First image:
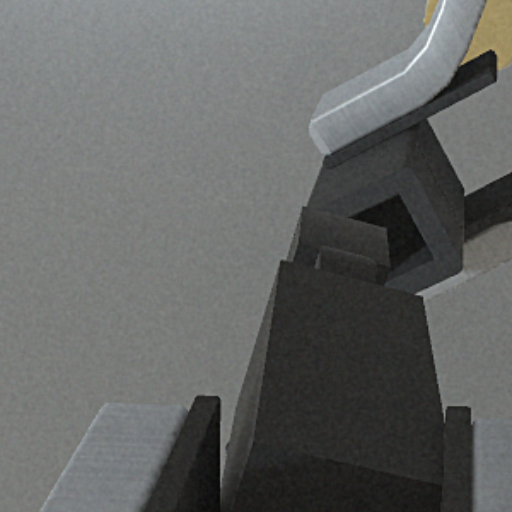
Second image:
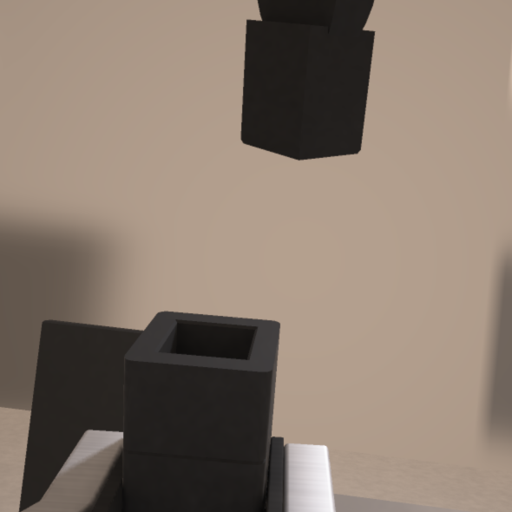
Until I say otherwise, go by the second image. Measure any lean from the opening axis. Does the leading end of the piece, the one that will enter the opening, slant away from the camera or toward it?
away
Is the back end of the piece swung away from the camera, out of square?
No
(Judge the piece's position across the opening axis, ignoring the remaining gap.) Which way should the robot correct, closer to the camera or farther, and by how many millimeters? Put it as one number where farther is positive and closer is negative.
+1.3 mm
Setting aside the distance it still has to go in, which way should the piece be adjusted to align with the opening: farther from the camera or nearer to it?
Farther
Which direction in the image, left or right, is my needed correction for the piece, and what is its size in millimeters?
Left, 9.6 mm
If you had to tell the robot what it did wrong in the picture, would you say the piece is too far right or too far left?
I'd say it's too far right.
